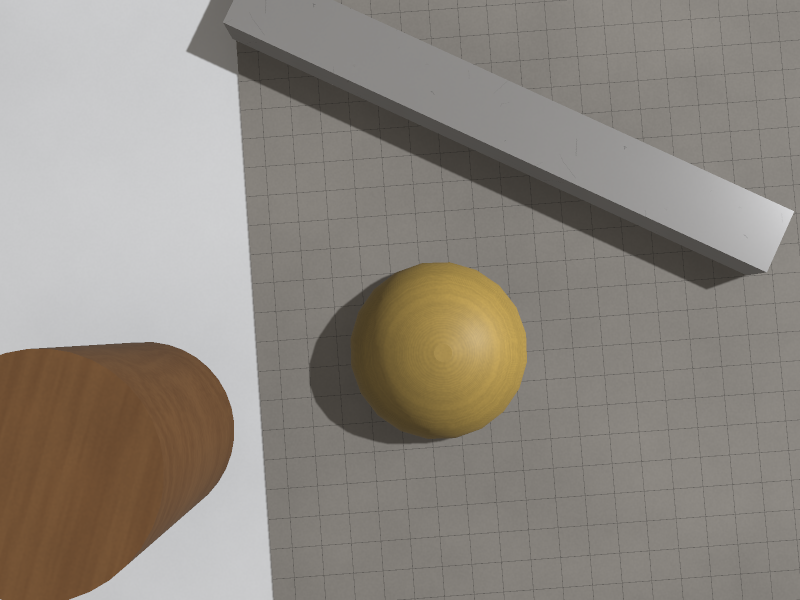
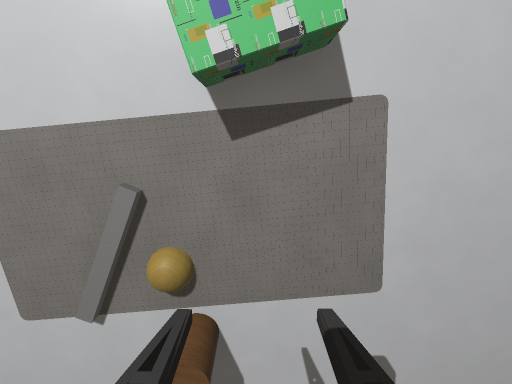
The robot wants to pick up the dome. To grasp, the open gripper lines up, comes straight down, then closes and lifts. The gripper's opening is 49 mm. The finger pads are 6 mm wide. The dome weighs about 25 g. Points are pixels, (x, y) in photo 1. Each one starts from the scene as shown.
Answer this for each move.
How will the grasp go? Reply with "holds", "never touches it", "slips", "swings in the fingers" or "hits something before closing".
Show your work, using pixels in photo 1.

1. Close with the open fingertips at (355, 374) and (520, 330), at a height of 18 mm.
Way in: clear.
The fingers overlap it by 9 mm from their tips.
They meet a corner or a slope.
That's too steep for friction to hold.
Answer: slips

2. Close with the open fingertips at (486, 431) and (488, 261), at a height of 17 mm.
Way in: clear.
The fingers overlap it by 9 mm from their tips.
They meet a corner or a slope.
That's too steep for friction to hold.
Answer: slips
